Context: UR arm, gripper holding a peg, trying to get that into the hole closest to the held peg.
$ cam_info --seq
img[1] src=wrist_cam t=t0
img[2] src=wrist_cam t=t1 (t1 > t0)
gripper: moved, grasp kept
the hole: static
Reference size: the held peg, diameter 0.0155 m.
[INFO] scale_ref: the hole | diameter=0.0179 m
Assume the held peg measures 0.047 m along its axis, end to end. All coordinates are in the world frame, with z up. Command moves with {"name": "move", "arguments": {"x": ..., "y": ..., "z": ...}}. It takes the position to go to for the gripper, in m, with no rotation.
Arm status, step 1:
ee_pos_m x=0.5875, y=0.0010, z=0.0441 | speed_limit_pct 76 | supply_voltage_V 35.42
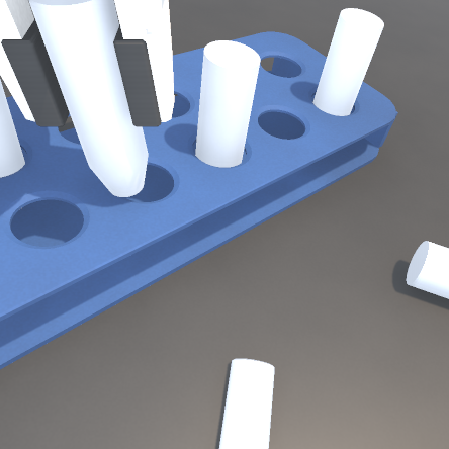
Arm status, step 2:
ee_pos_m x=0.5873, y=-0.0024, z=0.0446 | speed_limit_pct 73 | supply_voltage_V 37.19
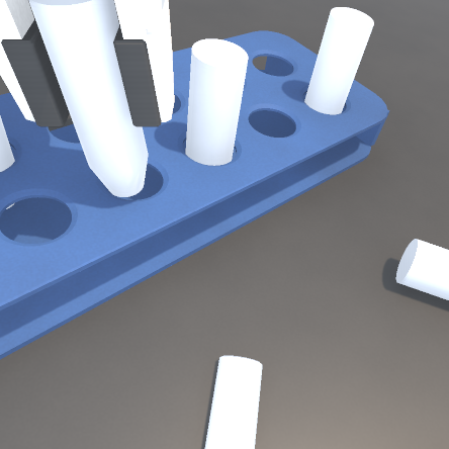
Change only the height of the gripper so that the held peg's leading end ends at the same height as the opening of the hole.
{"name": "move", "arguments": {"x": 0.5873, "y": -0.0024, "z": 0.0416}}
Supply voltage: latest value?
37.19 V
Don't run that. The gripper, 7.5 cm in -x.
{"name": "move", "arguments": {"x": 0.5123, "y": -0.0024, "z": 0.0446}}
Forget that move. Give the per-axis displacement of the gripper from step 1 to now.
x=-0.0002, y=-0.0034, z=0.0005
